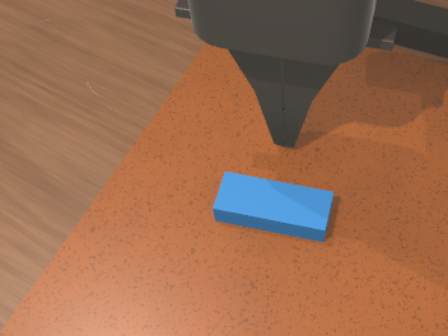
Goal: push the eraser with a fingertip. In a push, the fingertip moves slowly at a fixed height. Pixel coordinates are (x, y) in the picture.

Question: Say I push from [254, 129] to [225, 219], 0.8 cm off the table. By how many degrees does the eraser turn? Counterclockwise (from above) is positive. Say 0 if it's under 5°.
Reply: 42
